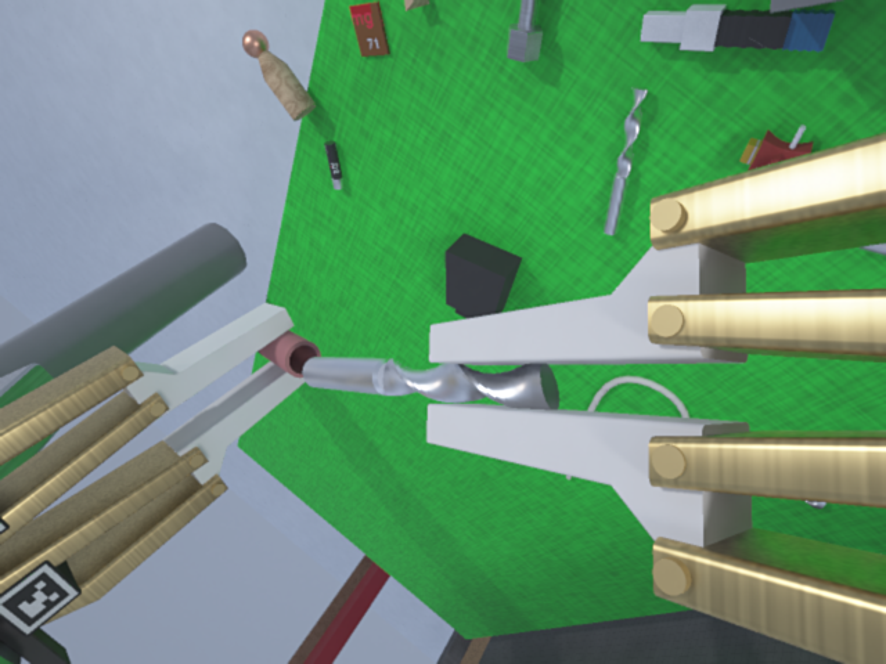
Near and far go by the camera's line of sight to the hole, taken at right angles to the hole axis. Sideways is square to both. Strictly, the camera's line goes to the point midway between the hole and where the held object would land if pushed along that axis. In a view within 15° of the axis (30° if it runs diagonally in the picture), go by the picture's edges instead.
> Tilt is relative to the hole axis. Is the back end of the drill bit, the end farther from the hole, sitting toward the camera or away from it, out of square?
Toward the camera
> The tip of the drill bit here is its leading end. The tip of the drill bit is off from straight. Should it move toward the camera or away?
toward
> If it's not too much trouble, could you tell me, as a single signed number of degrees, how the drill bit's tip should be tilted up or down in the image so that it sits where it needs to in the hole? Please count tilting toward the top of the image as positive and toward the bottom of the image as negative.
+12°
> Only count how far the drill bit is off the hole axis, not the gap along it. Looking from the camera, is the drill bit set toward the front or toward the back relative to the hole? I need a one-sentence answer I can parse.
It is set toward the front.
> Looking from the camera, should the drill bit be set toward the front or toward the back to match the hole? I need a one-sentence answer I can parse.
It should be set toward the back.
